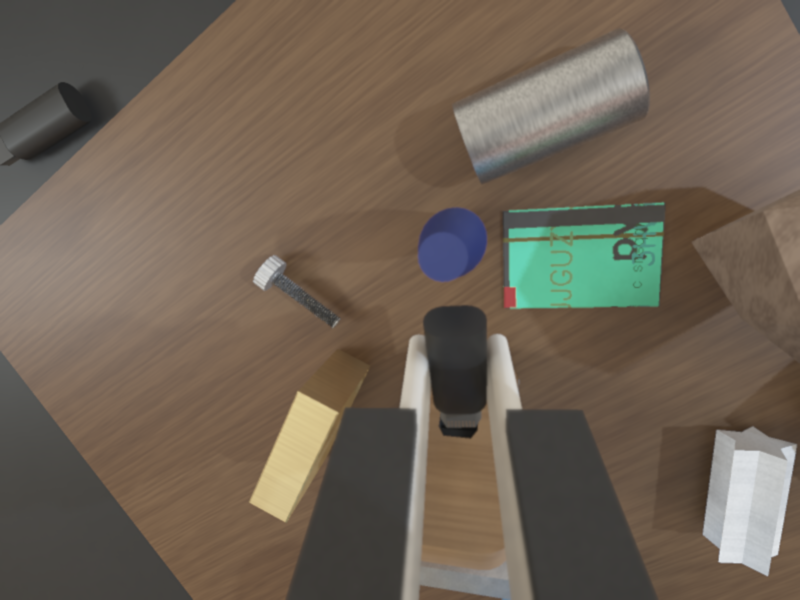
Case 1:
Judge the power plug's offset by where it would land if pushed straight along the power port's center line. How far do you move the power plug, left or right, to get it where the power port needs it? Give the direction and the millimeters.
0.9 mm left
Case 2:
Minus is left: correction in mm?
-0.9 mm
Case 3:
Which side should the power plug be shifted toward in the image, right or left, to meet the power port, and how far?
Left, 0.9 mm
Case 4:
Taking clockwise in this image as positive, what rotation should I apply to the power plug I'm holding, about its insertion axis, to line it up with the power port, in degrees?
+6°
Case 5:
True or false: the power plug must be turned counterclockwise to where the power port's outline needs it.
False
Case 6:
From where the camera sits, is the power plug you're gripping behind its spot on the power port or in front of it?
In front
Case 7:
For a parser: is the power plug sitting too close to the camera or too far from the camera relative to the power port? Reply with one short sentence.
It is too close to the camera.
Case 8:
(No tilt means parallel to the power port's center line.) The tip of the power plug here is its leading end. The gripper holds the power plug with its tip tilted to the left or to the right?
The tip is tilted to the right.
